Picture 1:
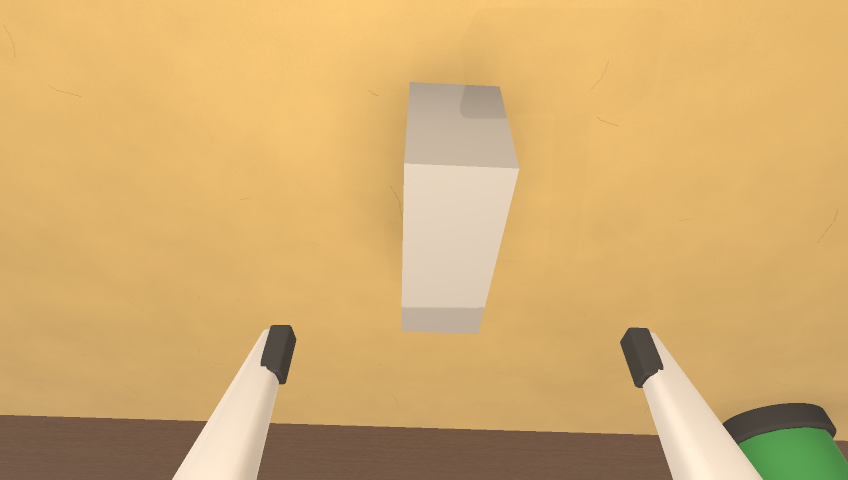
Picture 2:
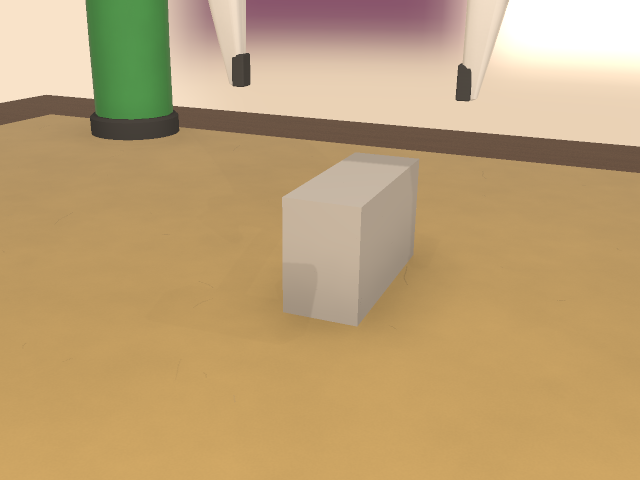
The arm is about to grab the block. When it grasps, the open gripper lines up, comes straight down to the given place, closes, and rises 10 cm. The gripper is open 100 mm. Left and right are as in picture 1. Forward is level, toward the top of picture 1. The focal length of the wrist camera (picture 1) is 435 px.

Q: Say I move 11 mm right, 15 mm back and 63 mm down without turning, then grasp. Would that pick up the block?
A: Yes

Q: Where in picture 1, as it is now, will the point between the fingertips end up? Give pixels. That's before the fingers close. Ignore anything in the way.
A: [475, 225]
